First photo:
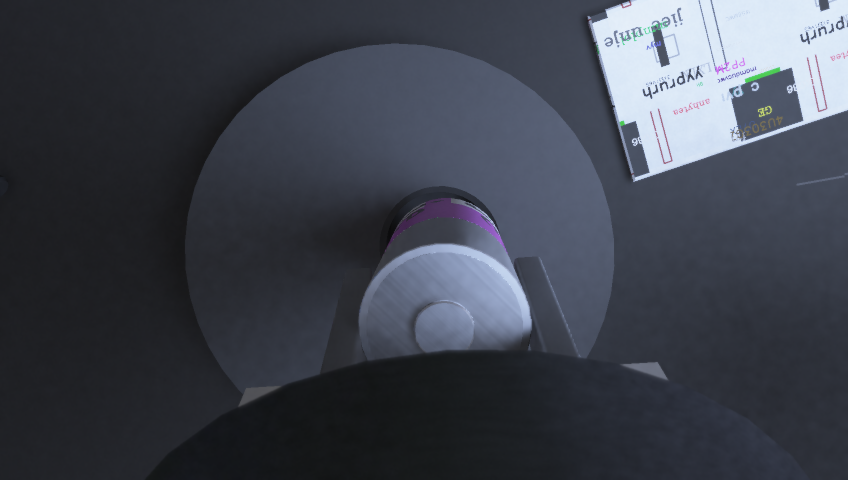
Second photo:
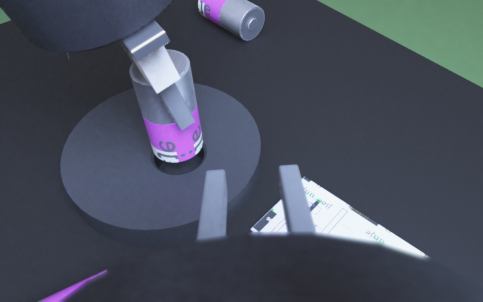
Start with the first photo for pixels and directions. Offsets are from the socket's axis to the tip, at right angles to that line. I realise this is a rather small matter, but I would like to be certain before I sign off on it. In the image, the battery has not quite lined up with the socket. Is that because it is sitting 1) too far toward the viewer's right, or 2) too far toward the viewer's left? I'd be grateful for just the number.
1
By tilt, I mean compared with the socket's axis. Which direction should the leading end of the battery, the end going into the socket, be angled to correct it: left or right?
left
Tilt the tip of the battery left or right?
Left
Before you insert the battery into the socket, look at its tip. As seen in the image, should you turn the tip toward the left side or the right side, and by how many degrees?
The left side, 1.6 degrees
